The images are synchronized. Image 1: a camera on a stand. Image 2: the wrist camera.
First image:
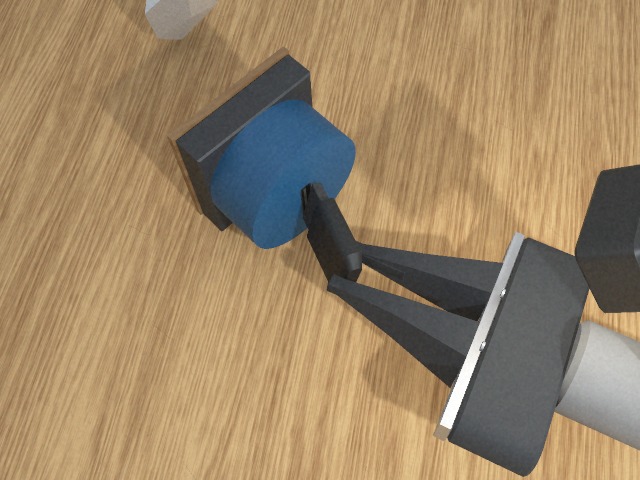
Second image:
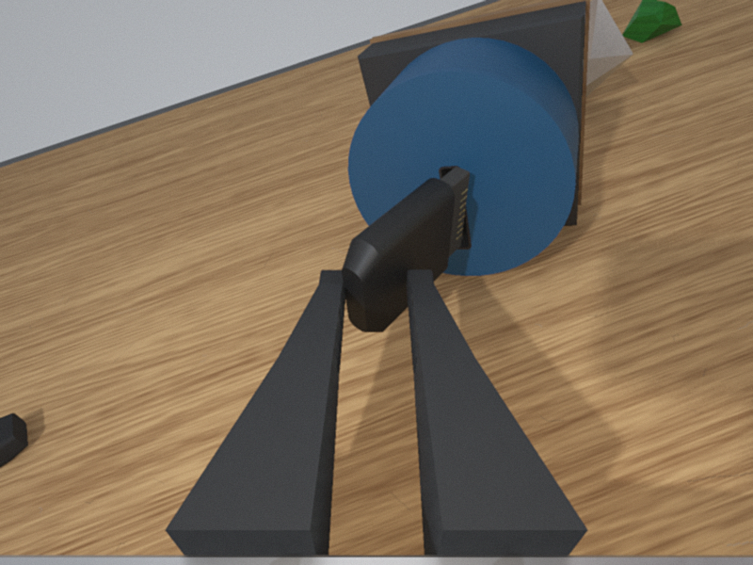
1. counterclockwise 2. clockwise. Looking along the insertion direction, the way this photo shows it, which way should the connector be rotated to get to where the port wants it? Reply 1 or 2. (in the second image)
1
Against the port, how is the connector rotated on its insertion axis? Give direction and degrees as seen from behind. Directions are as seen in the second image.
Clockwise 14°
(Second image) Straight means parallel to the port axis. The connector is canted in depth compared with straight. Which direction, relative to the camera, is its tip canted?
Toward the camera
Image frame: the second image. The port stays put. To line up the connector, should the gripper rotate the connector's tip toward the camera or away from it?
Rotate the tip 8° away from the camera.
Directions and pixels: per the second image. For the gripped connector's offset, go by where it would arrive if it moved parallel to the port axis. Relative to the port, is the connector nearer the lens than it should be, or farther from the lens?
Nearer
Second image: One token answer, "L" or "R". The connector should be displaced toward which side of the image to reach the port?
L
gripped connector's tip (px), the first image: [311, 200]
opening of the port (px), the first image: [306, 201]
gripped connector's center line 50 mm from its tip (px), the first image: [349, 277]
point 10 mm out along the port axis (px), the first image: [319, 213]
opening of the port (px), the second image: [455, 210]
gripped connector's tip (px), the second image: [458, 208]
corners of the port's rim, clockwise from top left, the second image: [440, 168], [458, 167], [469, 247], [453, 247]
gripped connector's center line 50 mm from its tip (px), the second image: [360, 296]
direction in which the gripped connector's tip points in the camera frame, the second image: [0.65, -0.58, 0.50]
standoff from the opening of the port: 2.0 mm
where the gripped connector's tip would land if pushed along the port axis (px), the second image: [459, 205]
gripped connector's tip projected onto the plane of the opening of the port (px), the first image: [308, 198]
